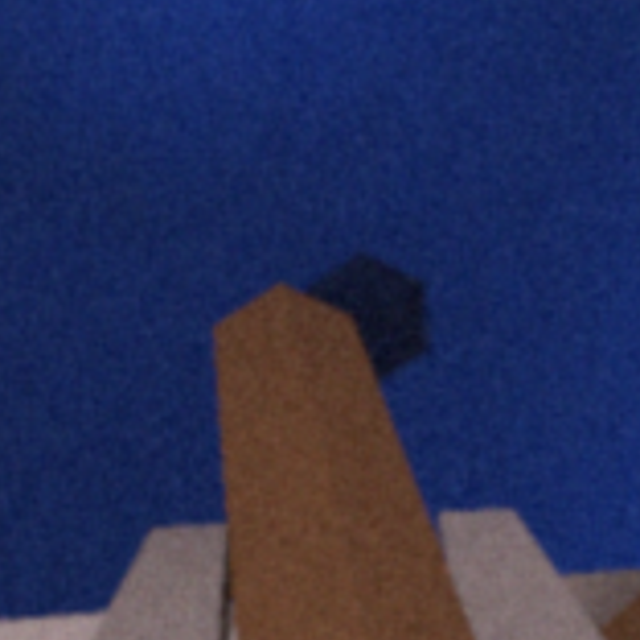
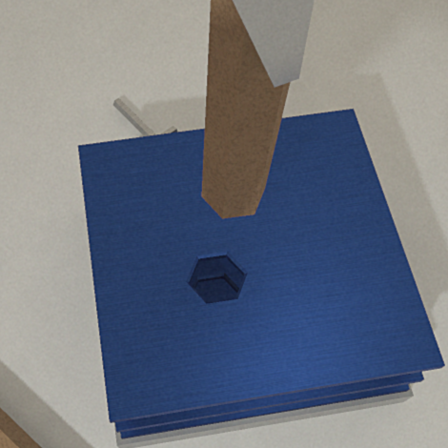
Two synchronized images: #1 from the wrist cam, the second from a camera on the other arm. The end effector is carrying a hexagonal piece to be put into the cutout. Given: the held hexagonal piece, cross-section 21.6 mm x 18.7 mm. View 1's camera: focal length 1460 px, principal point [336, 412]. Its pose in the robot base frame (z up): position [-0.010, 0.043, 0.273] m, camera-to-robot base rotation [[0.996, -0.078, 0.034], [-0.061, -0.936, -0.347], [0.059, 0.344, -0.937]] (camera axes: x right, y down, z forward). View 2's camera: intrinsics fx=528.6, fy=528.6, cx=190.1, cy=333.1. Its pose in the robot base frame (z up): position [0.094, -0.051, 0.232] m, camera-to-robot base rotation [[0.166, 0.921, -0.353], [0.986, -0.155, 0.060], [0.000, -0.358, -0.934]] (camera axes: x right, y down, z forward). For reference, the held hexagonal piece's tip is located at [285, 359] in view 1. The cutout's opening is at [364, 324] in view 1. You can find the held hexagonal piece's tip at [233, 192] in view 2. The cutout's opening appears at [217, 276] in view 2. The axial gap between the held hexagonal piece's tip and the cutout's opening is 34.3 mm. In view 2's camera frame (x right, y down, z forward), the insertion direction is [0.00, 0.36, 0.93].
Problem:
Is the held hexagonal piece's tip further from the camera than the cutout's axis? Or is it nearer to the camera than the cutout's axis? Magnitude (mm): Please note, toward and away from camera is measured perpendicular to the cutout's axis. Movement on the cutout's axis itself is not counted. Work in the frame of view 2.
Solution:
14.5 mm further
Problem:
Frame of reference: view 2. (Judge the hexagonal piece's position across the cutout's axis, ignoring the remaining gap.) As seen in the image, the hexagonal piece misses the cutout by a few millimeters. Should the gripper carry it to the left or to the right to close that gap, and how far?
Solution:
To the left, 2.4 mm
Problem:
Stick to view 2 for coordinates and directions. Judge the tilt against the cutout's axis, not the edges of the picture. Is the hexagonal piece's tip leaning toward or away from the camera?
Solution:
It's leaning away from the camera.
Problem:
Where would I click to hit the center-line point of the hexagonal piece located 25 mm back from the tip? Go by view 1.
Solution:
[298, 423]
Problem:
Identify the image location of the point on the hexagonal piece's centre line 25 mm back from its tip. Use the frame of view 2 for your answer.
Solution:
[240, 143]
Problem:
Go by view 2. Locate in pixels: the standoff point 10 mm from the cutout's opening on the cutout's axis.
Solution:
[218, 264]
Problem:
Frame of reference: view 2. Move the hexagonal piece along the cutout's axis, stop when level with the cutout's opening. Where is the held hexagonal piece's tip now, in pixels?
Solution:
[226, 245]
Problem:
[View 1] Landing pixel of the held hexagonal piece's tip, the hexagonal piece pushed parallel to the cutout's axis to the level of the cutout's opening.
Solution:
[279, 292]
